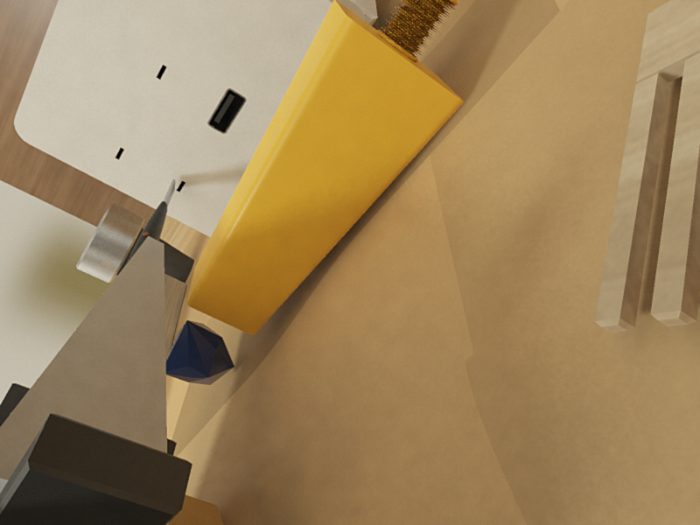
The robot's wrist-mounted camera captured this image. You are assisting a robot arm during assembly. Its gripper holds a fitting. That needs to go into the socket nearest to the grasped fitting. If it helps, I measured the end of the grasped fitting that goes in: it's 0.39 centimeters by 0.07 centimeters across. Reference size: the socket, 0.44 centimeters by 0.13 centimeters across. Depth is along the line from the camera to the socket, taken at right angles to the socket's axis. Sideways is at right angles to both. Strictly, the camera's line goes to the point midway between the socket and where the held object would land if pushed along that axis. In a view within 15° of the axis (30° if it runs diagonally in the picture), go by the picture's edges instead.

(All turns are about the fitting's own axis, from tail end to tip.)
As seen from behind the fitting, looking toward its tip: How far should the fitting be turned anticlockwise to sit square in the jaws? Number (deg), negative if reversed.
-21.7
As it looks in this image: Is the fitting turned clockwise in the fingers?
No
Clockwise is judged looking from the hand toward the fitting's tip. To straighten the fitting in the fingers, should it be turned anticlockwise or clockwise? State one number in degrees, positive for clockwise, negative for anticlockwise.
+21.7
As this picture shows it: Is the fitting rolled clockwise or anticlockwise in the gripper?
Anticlockwise
